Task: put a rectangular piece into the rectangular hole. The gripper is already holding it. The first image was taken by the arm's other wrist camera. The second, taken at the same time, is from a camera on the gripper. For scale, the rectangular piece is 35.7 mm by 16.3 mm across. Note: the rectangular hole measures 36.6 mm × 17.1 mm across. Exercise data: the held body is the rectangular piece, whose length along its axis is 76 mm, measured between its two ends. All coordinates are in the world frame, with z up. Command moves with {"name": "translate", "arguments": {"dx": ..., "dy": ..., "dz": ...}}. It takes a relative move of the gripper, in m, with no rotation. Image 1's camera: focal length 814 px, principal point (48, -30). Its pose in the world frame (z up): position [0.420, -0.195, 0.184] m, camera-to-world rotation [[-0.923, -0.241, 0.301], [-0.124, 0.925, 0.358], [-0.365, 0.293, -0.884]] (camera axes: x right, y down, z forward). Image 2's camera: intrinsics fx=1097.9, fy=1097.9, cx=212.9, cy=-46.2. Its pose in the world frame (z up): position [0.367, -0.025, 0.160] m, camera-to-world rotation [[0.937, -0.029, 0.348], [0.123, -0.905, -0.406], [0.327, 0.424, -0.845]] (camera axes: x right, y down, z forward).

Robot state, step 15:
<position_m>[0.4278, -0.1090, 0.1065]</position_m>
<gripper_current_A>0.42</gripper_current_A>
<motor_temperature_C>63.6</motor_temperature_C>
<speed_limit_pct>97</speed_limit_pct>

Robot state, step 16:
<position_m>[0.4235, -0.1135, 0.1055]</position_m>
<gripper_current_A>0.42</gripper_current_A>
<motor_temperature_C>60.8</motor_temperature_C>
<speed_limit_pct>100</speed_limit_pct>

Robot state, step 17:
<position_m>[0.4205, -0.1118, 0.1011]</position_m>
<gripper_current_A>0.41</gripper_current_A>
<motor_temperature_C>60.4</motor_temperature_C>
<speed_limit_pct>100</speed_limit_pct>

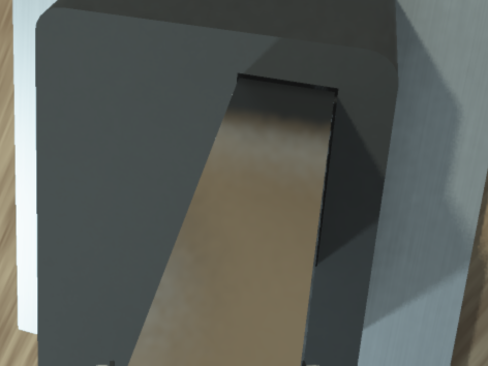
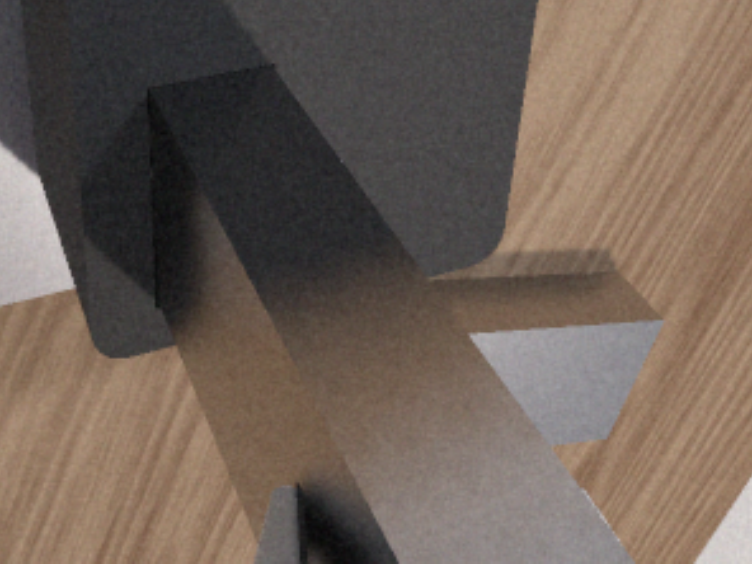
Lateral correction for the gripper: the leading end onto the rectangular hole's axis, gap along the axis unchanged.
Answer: {"name": "translate", "arguments": {"dx": 0.0001, "dy": -0.0004, "dz": 0.0000}}
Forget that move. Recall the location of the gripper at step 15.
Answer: [0.4278, -0.1090, 0.1065]
